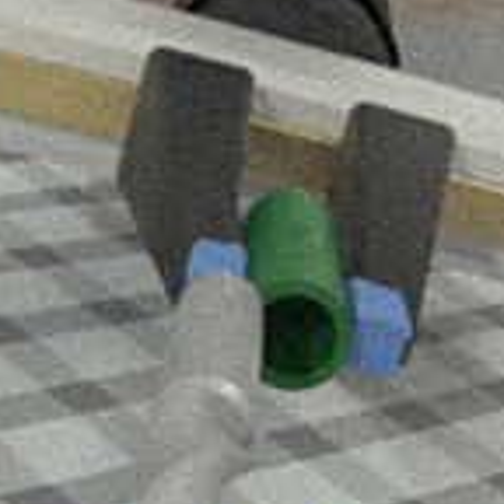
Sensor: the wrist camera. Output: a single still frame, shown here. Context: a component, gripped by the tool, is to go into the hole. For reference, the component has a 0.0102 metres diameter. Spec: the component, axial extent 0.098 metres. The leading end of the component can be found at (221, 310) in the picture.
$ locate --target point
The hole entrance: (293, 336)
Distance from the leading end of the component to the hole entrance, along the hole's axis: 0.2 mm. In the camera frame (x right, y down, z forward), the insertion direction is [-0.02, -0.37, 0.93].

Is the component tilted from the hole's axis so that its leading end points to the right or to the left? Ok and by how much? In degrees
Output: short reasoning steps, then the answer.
Leading end at (221, 310)
50 mm back along its center line: (199, 449)
If it were straight, that would be at (207, 457)
The difference has a component of 7.9 px to the left
At about 10.75 px/mm, that's 7.9 / 10.75 = 0.7 mm
Its tail end leans asin(0.7 / 50) = 1° that way, so its leading end points to the right
So: right, 1°
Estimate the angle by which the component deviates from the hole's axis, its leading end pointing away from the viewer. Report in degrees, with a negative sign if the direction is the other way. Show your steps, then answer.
Leading end at (221, 310)
50 mm back along its center line: (199, 449)
If it were straight, that would be at (207, 457)
The difference has a component of 7.1 px toward the viewer
At about 10.08 px/mm, that's 7.1 / 10.08 = 0.7 mm
Its tail end leans asin(0.7 / 50) = 1° that way, so its leading end points away from the viewer
So: 1
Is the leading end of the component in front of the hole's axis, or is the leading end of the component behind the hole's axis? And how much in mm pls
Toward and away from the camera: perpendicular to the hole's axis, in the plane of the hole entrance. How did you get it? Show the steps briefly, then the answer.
Leading end at (221, 310), hole at (293, 336)
Gap along the axis ≈ 0.2 mm
Pushed straight in, it lands at (221, 310)
Its miss has a component of 24.4 px toward the viewer
Scale that way ≈ 7.95 px/mm
Offset = 24.4 / 7.95 = 3.1 mm
So: in front, 3.1 mm
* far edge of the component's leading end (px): (220, 343)
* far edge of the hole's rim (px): (292, 377)
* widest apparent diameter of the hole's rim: 87 px
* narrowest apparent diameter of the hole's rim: 82 px
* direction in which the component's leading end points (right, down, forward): [-0.01, -0.35, 0.94]
